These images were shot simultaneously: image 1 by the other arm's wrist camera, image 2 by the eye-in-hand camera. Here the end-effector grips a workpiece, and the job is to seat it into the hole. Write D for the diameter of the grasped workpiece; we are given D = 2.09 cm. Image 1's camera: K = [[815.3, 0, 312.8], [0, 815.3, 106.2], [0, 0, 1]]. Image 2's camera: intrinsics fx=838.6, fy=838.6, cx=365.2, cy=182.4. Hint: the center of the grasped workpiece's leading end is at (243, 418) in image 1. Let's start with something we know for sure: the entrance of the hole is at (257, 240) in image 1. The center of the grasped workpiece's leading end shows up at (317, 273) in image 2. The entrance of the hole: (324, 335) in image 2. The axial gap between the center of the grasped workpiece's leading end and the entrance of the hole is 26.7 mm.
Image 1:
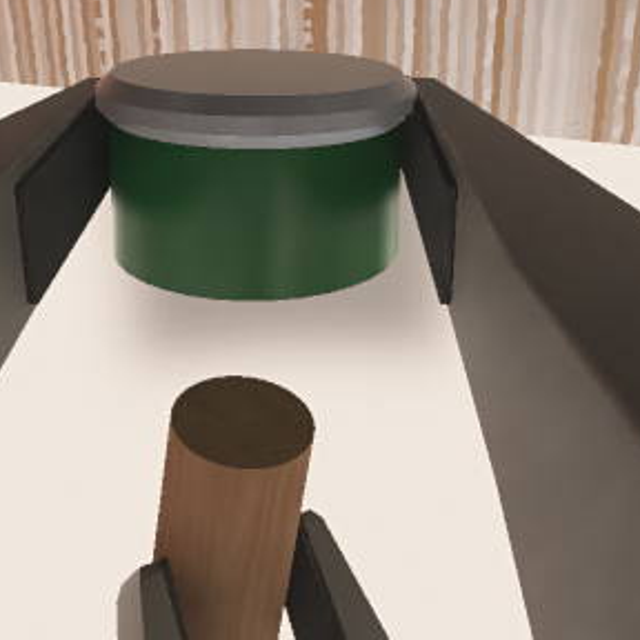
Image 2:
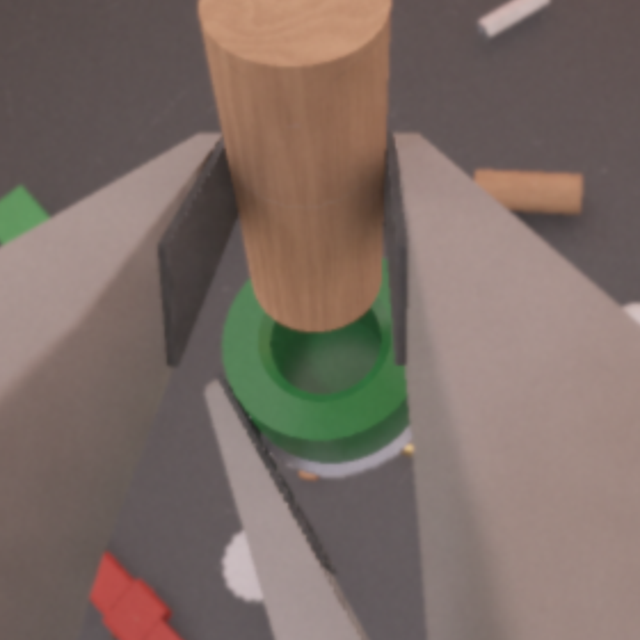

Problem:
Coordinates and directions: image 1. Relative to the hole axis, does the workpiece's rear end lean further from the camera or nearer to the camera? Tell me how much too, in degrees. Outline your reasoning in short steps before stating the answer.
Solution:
Tip at (243, 418)
30 mm back along its center line: (218, 586)
If it were straight, that would be at (243, 597)
The difference has a component of 10.2 px further from the camera
At about 5.16 px/mm, that's 10.2 / 5.16 = 2.0 mm
Its rear end leans asin(2.0 / 30) = 4° that way, so its tip points nearer to the camera
Final answer: Further, 4°

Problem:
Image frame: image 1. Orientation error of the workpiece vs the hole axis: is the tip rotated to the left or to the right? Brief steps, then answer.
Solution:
Tip at (243, 418)
30 mm back along its center line: (218, 586)
If it were straight, that would be at (243, 597)
The difference has a component of 25.4 px to the left
At about 6.61 px/mm, that's 25.4 / 6.61 = 3.8 mm
Its rear end leans asin(3.8 / 30) = 7° that way, so its tip points to the right
Final answer: Right

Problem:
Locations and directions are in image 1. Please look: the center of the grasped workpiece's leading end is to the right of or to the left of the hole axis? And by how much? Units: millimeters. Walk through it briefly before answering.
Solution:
Tip at (243, 418), hole at (257, 240)
Gap along the axis ≈ 26.7 mm
Pushed straight in, it lands at (243, 242)
Its miss has a component of 13.7 px to the left
Scale that way ≈ 7.28 px/mm
Offset = 13.7 / 7.28 = 1.9 mm
Final answer: Left, 1.9 mm

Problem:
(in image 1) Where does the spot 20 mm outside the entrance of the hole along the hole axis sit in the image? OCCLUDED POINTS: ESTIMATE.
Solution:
(256, 372)

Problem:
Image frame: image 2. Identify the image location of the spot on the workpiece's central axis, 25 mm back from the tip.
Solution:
(309, 176)

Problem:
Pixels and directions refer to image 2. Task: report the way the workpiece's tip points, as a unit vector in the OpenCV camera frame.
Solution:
[0.00, 0.62, 0.78]

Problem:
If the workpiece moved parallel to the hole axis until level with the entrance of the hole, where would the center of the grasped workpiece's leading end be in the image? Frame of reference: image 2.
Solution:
(335, 334)

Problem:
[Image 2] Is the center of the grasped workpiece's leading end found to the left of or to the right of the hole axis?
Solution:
Right
